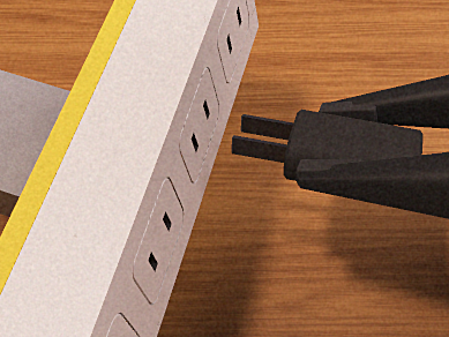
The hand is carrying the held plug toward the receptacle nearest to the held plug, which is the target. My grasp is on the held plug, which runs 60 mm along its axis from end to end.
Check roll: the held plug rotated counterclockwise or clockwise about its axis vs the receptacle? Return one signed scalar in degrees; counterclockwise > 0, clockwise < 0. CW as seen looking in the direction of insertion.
-21

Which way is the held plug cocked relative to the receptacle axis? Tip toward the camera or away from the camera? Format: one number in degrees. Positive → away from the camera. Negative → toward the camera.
-5

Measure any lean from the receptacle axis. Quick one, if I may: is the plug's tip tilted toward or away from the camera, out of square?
Toward

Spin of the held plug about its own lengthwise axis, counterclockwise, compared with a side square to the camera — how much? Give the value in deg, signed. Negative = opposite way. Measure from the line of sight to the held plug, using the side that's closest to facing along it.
+36

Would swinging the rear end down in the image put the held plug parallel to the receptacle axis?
No

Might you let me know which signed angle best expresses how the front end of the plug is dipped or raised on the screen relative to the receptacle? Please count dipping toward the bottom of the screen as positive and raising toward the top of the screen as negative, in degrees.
-2°

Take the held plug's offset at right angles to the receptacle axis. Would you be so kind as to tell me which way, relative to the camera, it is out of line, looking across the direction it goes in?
Away from the camera

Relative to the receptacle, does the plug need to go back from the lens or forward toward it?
Forward toward the lens, 13 mm.

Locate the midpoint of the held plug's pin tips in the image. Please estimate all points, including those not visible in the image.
(236, 133)

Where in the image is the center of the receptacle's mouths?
(200, 125)

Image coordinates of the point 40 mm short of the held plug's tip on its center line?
(357, 154)

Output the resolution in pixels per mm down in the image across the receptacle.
3.3

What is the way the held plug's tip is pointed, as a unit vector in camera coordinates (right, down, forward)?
[-0.98, -0.17, 0.01]

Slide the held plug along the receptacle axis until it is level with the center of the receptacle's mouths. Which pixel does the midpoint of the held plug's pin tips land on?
(213, 130)

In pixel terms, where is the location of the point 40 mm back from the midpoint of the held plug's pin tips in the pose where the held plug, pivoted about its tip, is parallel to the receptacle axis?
(357, 150)
